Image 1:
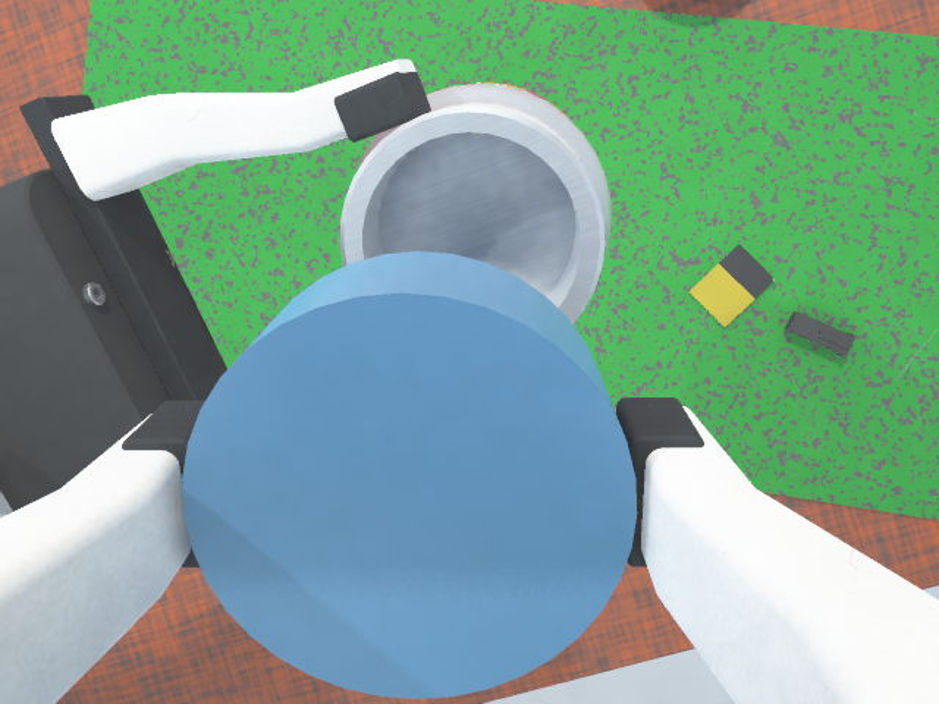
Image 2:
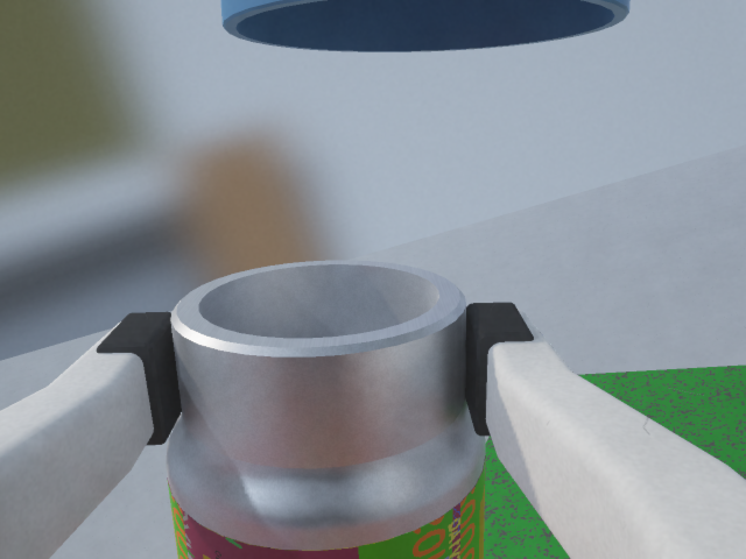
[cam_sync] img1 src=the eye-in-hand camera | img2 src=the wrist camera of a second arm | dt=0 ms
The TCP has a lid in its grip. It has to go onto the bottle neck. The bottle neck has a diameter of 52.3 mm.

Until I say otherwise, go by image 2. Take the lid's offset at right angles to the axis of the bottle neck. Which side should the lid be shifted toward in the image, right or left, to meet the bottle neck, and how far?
Left, 18 mm
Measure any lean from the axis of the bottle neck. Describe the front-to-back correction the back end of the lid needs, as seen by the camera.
Leaning toward the camera
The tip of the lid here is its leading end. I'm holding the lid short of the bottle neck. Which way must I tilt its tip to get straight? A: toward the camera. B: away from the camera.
B
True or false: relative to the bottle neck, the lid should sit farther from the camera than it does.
True
